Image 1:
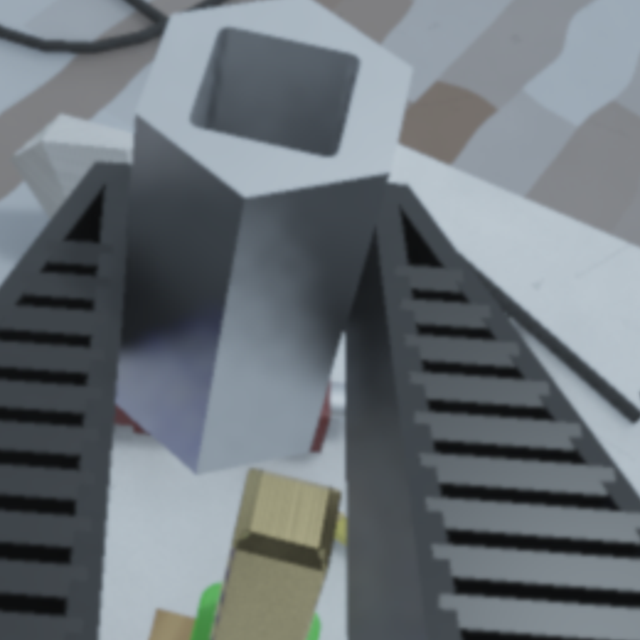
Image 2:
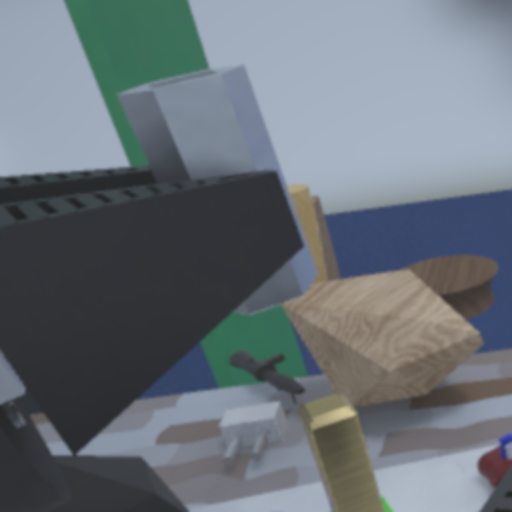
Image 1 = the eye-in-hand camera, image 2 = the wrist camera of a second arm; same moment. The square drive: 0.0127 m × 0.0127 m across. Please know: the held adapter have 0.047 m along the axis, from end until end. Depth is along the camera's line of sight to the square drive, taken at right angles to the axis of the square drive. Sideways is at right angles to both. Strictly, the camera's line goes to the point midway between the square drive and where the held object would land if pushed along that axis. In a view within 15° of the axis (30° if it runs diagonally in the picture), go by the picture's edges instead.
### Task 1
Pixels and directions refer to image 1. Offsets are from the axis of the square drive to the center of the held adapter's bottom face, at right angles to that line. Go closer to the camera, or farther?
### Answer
Farther.
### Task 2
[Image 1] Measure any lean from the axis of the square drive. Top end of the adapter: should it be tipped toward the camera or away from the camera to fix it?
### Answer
away
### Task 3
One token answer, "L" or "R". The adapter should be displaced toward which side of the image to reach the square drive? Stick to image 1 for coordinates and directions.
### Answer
R
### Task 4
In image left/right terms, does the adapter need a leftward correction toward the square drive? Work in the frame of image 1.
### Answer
No
